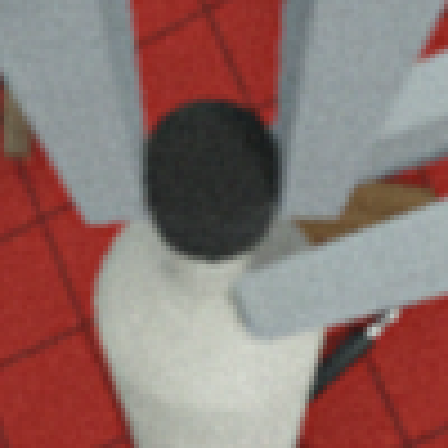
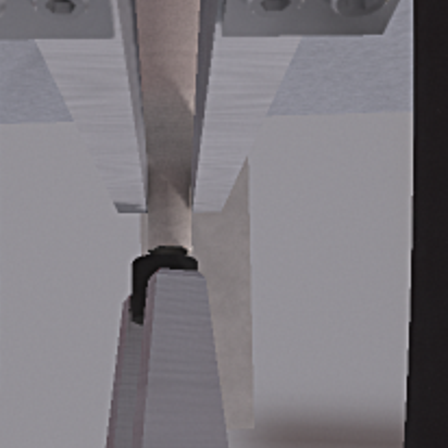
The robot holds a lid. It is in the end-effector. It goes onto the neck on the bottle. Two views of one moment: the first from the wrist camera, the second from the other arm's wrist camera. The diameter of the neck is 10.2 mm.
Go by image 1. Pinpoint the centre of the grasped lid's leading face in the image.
(212, 203)
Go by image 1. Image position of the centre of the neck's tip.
(208, 222)
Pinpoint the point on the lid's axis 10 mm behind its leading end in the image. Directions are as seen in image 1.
(211, 172)
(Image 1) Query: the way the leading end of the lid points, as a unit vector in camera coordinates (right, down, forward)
[0.02, 0.29, 0.96]
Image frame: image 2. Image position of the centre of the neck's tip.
(170, 252)
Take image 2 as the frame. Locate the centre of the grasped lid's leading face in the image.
(164, 262)
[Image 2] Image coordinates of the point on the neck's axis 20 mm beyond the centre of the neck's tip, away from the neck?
(170, 338)
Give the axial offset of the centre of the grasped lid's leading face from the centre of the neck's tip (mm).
2.6
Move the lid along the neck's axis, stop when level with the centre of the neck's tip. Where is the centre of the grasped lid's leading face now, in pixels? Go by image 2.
(164, 251)
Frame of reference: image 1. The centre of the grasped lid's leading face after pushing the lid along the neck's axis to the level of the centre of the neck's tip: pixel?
(212, 210)
